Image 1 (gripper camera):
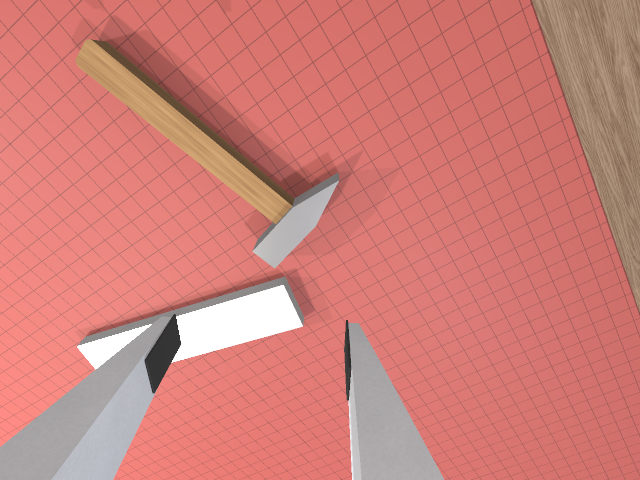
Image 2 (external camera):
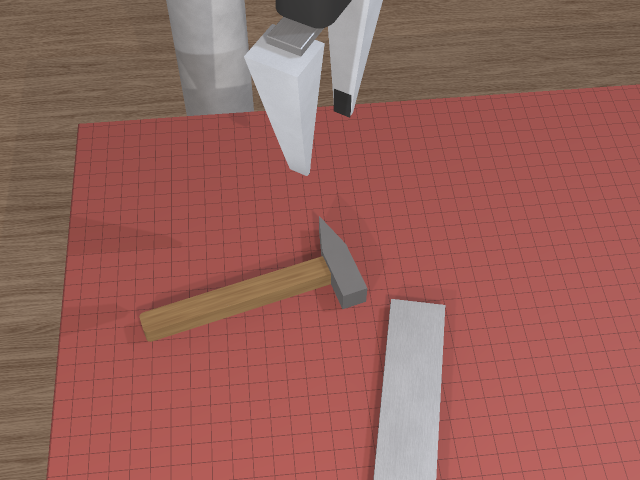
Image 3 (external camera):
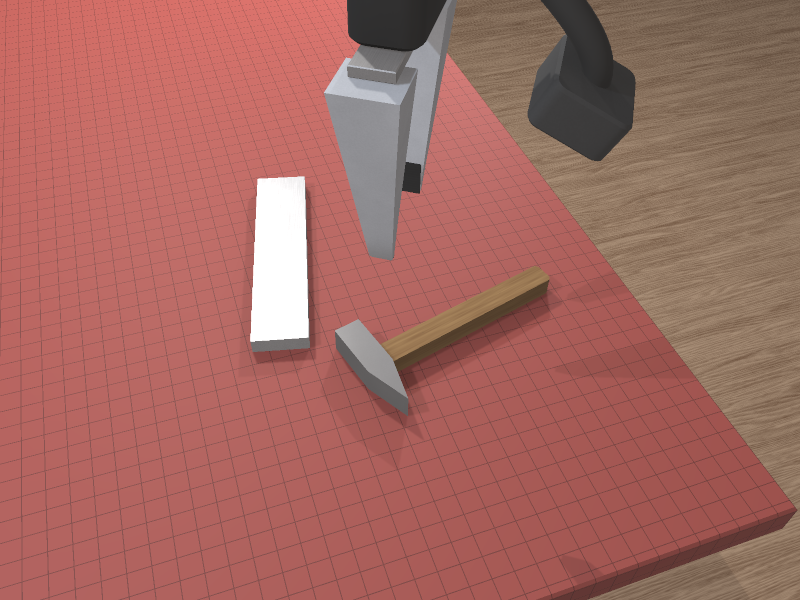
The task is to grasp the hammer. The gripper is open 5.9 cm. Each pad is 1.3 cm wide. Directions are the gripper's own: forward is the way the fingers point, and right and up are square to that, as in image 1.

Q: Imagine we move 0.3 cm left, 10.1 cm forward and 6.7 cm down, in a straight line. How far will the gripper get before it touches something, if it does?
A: All the way

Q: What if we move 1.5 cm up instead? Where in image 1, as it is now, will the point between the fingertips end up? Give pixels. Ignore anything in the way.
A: [259, 296]

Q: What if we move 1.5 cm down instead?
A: [263, 363]
